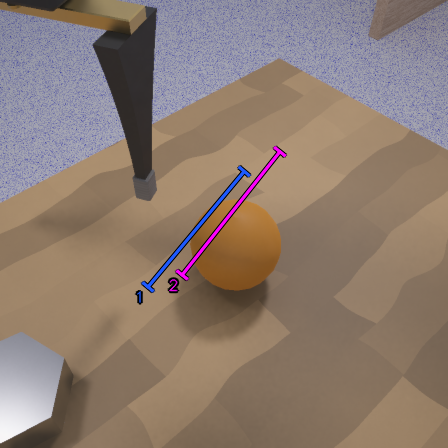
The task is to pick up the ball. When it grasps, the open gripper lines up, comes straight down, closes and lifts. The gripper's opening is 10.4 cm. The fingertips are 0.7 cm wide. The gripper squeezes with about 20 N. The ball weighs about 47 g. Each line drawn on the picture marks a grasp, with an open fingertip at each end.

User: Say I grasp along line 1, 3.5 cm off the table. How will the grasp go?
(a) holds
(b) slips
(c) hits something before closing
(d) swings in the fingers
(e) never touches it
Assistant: b
